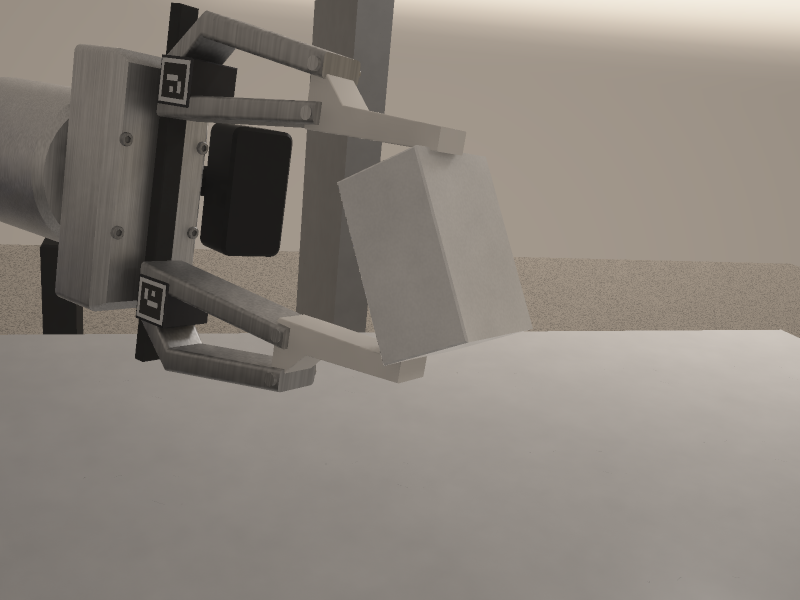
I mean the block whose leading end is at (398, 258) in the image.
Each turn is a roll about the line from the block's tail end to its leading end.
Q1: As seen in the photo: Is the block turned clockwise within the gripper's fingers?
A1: no
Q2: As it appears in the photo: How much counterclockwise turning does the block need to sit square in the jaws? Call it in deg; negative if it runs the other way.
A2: -29
